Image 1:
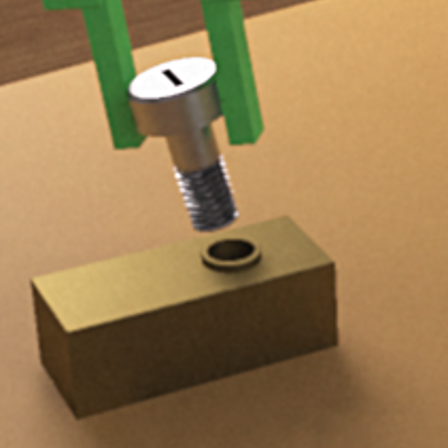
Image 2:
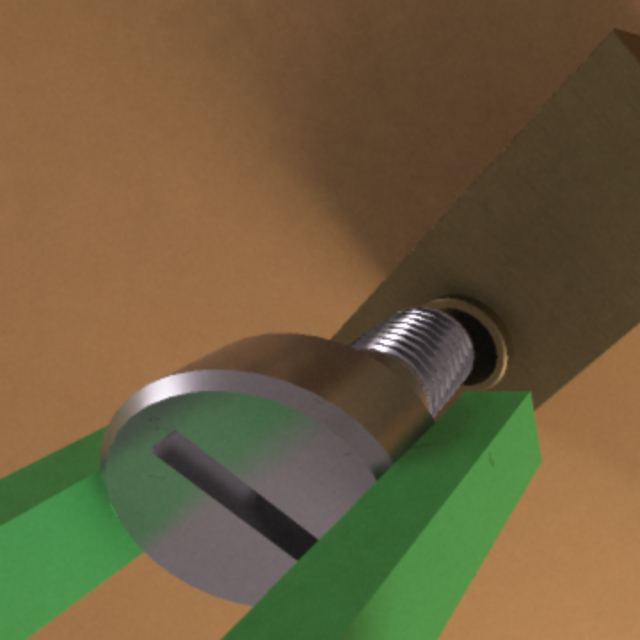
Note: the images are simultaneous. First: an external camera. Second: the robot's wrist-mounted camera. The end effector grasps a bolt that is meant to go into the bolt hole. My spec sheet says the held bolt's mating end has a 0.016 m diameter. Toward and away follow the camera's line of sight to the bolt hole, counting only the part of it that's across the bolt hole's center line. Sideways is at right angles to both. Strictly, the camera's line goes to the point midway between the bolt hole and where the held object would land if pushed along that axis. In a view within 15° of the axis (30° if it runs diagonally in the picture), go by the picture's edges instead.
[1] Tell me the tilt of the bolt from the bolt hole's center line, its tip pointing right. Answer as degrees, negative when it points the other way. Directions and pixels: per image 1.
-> 11.7
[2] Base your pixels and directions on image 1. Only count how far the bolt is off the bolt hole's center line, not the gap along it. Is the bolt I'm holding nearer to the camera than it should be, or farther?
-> It's nearer than it should be.
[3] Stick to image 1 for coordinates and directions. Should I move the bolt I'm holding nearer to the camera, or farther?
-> I should move it farther.
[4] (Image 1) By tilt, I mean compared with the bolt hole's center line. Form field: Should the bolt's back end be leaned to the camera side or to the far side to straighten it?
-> The back end should be leaned 2.9° to the camera side.
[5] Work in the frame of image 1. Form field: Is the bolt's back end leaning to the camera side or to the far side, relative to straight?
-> The back end leans 2.9° to the far side.
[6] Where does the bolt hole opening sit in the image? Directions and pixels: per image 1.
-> [231, 250]
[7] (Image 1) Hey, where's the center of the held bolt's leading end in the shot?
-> [216, 221]
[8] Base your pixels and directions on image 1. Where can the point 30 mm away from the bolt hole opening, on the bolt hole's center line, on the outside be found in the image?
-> [225, 169]
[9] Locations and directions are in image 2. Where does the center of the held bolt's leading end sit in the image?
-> [429, 348]
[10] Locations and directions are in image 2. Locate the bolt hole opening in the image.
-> [457, 347]
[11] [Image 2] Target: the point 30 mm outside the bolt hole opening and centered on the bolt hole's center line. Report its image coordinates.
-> [358, 413]
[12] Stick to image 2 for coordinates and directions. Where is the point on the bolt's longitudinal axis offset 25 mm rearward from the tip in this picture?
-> [366, 405]
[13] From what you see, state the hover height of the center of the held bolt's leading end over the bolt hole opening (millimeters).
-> 13
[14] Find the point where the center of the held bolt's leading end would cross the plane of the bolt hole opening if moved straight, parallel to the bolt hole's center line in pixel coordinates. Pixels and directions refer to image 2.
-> [466, 325]
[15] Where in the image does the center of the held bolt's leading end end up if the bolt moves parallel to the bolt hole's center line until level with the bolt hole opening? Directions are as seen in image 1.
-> [218, 256]
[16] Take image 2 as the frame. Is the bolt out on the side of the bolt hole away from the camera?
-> No
